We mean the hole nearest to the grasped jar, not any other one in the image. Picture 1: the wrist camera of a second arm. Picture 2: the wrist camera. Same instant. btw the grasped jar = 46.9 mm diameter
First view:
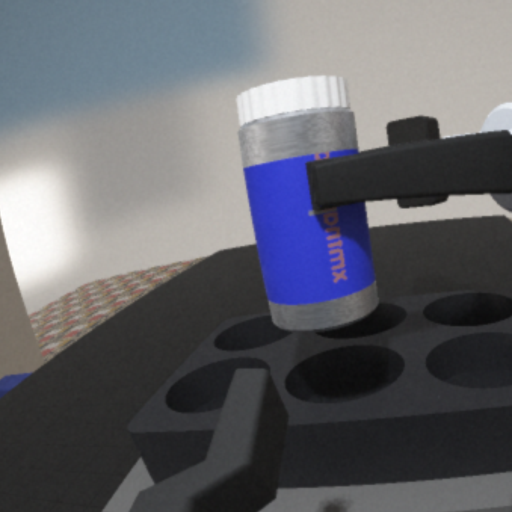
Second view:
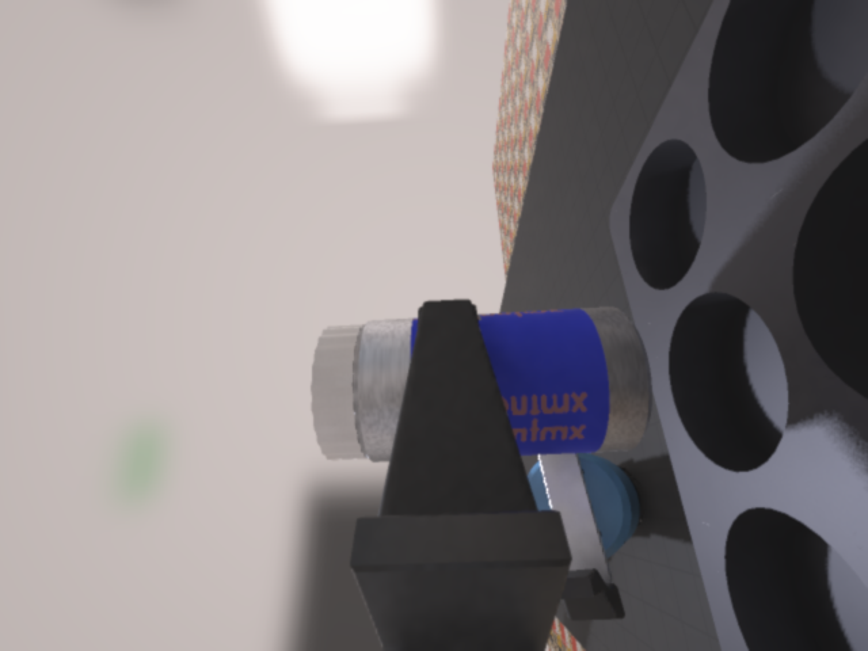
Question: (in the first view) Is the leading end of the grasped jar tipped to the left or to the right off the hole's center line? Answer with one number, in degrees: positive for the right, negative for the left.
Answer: -0.4
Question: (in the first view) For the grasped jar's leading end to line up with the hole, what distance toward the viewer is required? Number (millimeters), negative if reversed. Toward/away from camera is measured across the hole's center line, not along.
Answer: -1
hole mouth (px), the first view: [344, 370]
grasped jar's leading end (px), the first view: [326, 313]
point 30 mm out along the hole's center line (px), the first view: [332, 310]
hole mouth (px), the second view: [715, 379]
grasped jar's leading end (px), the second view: [620, 376]
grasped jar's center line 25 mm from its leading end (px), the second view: [544, 380]
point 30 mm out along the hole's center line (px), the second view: [621, 383]
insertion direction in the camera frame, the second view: [1.00, -0.05, -0.03]
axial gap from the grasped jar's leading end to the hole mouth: 30 mm
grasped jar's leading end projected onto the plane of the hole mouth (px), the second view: [710, 372]
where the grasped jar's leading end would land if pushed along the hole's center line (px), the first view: [337, 372]
